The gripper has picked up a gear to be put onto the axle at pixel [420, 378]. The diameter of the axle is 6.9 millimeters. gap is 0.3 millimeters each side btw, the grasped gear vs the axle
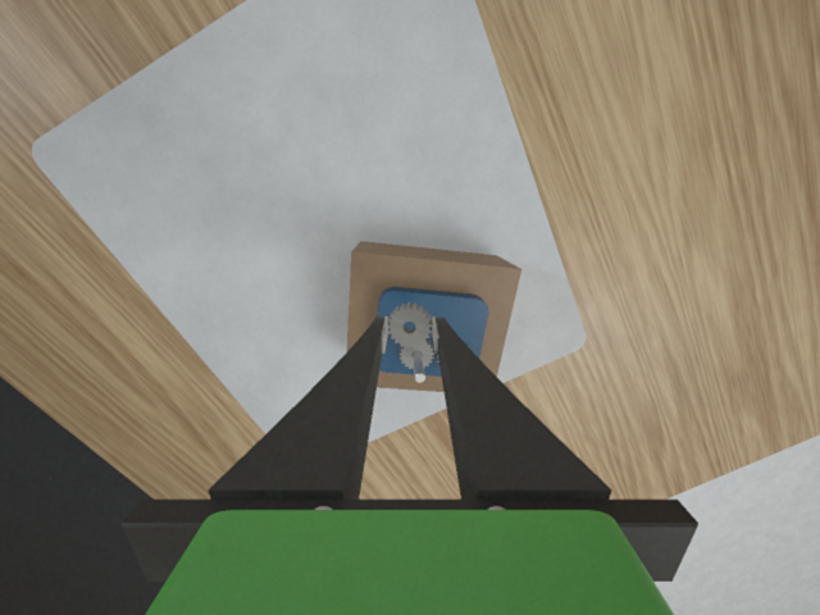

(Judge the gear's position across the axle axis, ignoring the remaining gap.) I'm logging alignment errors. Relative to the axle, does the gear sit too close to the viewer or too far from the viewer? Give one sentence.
It sits too close to the viewer.
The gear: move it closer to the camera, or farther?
Farther
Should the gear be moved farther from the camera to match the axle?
Yes
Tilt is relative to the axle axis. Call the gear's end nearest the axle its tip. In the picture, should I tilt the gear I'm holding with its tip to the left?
Yes
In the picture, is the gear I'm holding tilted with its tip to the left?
No
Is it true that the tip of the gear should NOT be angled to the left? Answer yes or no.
no
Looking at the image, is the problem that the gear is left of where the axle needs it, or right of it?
It's left of it.
